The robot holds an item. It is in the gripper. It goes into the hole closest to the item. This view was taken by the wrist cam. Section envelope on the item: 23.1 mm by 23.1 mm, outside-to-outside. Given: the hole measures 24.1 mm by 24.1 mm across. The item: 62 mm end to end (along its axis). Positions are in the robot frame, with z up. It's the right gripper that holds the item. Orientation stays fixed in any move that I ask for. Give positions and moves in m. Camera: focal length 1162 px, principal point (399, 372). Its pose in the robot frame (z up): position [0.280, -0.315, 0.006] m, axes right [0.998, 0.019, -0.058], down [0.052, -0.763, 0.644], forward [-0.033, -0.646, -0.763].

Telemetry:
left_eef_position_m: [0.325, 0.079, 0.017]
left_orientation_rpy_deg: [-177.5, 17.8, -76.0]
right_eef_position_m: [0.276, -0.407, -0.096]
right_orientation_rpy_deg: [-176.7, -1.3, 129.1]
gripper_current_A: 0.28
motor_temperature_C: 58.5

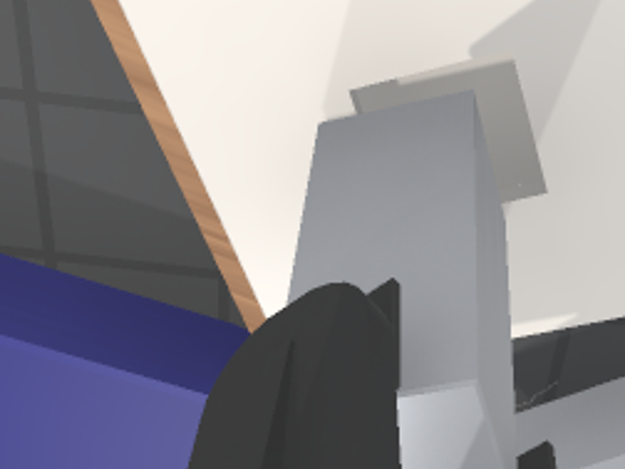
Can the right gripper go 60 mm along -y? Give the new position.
[0.276, -0.467, -0.096]

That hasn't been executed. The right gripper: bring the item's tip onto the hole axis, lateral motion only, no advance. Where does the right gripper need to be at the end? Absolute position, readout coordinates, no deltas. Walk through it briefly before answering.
Now at [0.276, -0.407, -0.096]
Move by [0.005, 0.005, 0.000]
x: 0.276 + 0.005 = 0.281
y: -0.407 + 0.005 = -0.402
z: -0.096 + 0.000 = -0.096
=> [0.281, -0.402, -0.096]
